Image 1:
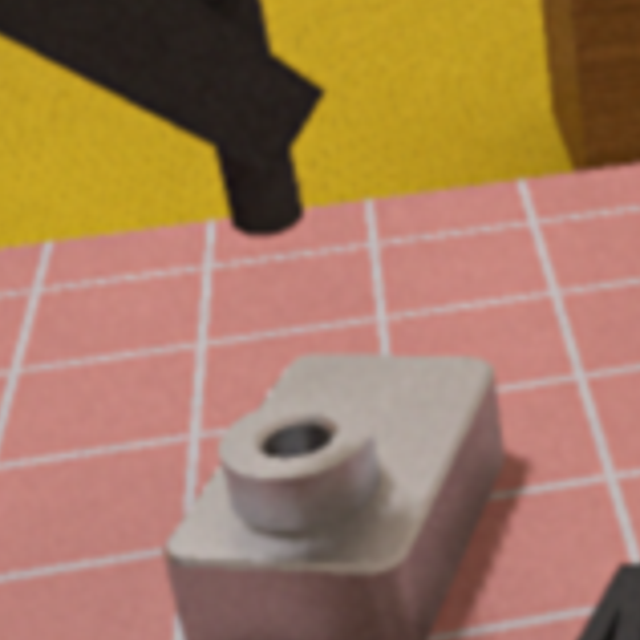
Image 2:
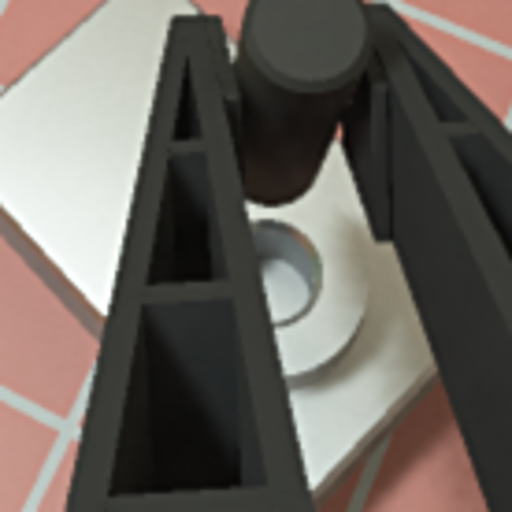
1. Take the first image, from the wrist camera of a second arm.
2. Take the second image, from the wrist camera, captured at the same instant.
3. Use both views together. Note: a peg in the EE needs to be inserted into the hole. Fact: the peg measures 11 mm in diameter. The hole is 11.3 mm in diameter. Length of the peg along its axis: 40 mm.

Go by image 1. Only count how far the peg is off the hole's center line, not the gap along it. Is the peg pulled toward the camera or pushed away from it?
pushed
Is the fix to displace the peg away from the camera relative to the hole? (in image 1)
No
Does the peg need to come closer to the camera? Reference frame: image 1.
Yes.
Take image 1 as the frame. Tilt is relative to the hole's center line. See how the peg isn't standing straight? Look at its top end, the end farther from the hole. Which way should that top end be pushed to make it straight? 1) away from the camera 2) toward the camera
1
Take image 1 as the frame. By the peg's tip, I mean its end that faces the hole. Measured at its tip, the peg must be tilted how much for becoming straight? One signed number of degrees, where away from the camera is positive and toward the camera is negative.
-4°
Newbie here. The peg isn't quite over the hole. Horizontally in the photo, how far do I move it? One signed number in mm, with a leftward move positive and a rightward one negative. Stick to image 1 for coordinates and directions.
+2.1 mm
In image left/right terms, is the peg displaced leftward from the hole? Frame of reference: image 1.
No
